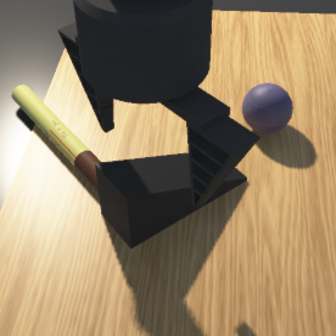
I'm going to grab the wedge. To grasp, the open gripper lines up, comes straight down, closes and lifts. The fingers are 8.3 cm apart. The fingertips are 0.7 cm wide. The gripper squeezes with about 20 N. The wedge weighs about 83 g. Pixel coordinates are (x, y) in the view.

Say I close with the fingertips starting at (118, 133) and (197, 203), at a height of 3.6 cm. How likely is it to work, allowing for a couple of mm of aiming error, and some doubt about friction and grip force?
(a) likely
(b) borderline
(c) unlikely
c
